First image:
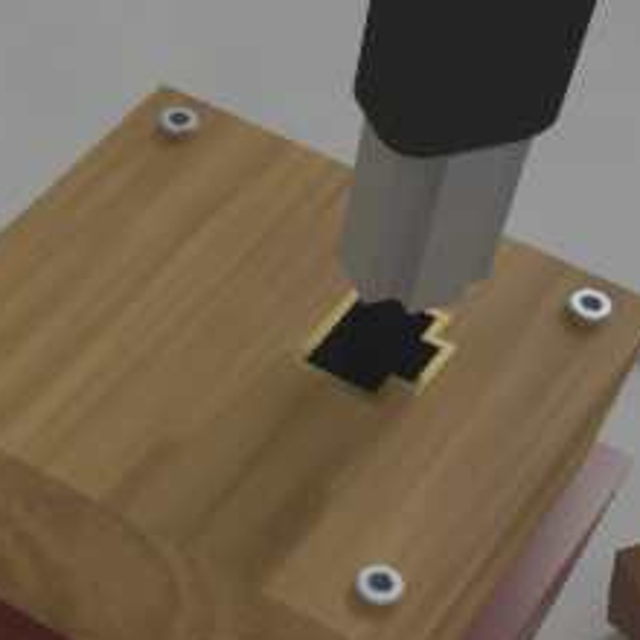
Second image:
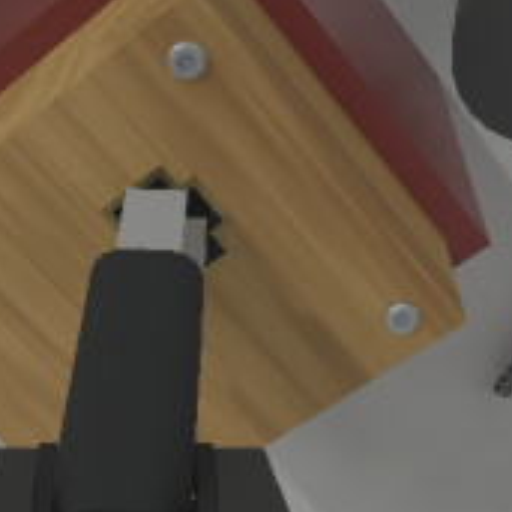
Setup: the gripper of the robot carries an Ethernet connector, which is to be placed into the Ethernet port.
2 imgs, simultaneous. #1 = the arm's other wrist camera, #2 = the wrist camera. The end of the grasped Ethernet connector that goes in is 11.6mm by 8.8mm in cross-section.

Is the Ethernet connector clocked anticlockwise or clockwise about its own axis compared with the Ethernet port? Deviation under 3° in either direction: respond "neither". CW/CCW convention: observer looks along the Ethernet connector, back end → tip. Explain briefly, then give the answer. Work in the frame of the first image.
Across its tip, its midline runs from (349, 281) to (472, 257)
Matched to the Ethernet port, that would run from (379, 307) to (441, 232)
So it's rolled about 40° clockwise
Answer: clockwise

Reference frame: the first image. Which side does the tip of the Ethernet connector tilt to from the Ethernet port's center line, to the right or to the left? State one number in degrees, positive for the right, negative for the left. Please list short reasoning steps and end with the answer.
Tip at (411, 269)
20 mm back along its center line: (469, 43)
If it were straight, that would be at (480, 44)
The difference has a component of 11.0 px to the left
At about 13.37 px/mm, that's 11.0 / 13.37 = 0.8 mm
Its back end leans asin(0.8 / 20) = 2° that way, so its tip points to the right
Answer: 2

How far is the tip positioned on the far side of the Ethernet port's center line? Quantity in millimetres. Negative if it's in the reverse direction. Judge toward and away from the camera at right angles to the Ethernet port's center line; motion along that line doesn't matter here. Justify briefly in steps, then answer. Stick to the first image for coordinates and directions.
The first image: tip at (411, 269), Ethernet port at (371, 339)
The second image: tip at (155, 235), Ethernet port at (169, 232)
Let g be the gap along the axis, d the offset away from the first image's camera, and s the offset to the right in the first image
s ≈ 1.6 mm
In the first image it looks 6.3 mm out along the axis: 0.77 g + 0.64 d = 6.3
In the second image it looks -1.5 mm across the axis (right is positive): -0.87 d + 0.49 s = -1.5
Solving: g = 6.0 mm, d = 2.6 mm
Answer: 2.6
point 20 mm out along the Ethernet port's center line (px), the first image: (431, 135)
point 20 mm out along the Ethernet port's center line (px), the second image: (161, 322)
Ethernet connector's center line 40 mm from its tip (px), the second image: (128, 464)
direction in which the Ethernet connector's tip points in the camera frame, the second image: [0.08, -0.59, 0.80]
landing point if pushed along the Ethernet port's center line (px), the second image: (158, 210)
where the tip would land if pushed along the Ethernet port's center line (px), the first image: (393, 324)
